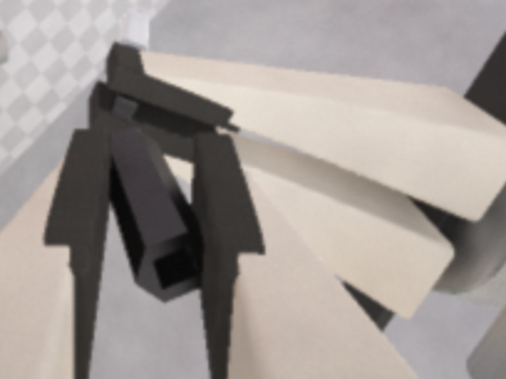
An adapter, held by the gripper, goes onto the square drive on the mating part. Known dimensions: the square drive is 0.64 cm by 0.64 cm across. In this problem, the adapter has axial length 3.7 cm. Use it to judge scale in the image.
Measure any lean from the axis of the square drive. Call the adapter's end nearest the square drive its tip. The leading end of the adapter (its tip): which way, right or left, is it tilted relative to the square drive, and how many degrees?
Left, 15.5°
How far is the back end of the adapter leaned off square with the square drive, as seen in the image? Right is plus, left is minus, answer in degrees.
15.5°
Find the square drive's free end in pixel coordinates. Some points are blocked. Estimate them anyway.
[123, 110]
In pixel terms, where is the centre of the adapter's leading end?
[127, 152]
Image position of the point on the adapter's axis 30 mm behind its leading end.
[164, 240]
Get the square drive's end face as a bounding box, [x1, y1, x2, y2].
[108, 96, 137, 123]
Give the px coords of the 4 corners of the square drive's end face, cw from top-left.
[117, 96], [137, 104], [129, 123], [108, 115]
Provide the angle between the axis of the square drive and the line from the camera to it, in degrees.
25.3°
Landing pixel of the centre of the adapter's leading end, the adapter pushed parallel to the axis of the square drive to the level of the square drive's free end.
[132, 101]
